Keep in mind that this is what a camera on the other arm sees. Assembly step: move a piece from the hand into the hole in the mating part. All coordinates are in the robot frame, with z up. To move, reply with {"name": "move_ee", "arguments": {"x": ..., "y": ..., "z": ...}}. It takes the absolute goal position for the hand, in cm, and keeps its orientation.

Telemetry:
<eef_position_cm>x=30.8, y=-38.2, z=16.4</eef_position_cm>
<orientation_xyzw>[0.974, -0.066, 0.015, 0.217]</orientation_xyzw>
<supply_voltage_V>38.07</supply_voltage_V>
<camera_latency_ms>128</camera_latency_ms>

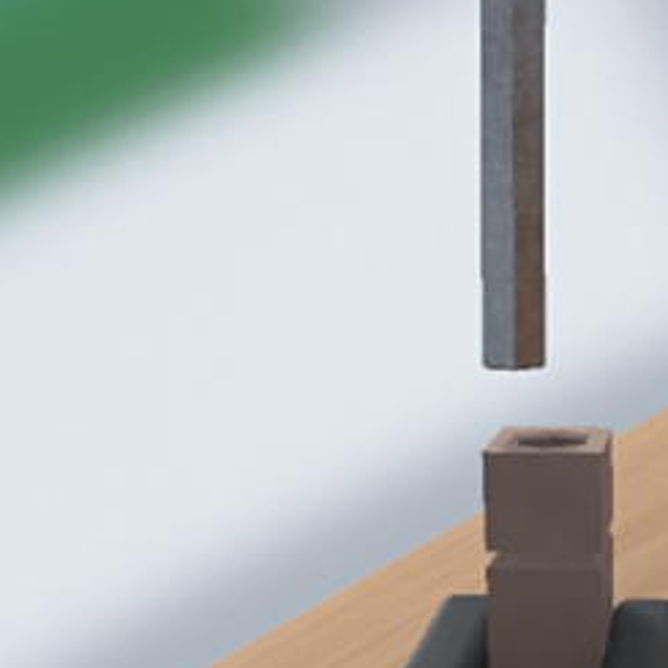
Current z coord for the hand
16.4

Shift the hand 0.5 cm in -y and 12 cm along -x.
{"name": "move_ee", "arguments": {"x": 18.8, "y": -38.7, "z": 16.4}}

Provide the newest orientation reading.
[0.974, -0.066, 0.015, 0.217]
